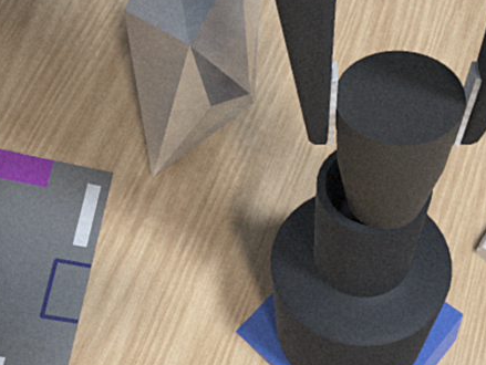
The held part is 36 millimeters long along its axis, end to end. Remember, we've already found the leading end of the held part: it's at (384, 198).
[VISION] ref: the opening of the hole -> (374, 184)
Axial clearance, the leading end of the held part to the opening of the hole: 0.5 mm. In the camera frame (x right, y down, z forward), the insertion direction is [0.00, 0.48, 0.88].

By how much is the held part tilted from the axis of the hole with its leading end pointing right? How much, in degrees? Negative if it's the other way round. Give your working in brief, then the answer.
Leading end at (384, 198)
30 mm back along its center line: (396, 116)
If it were straight, that would be at (401, 118)
The difference has a component of 5.0 px left
At about 4.67 px/mm, that's 5.0 / 4.67 = 1.1 mm
Its rear end leans asin(1.1 / 30) = 2° that way, so its leading end points right
So: 2
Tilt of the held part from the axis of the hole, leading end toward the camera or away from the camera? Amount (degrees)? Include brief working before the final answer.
If it were straight, the held part would be seen about 36° from end-on
It's seen about 36° from end-on
Its rear end leans 36 - 36 = 0°
So: 0°
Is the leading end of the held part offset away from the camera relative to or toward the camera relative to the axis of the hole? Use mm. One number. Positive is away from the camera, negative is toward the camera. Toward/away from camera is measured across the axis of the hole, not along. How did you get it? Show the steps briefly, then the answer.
Leading end at (384, 198), hole at (374, 184)
Gap along the axis ≈ 0.5 mm
Pushed straight in, it lands at (384, 199)
Its miss has a component of 12.7 px toward the camera
Scale that way ≈ 3.12 px/mm
Offset = 12.7 / 3.12 = 4.1 mm
So: -4.1
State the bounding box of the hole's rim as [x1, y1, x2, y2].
[325, 146, 423, 226]
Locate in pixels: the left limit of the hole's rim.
(325, 176)
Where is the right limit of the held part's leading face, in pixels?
(422, 204)
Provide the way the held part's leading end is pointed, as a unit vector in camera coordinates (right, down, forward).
[0.03, 0.50, 0.87]
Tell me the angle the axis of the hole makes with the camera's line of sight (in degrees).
37°
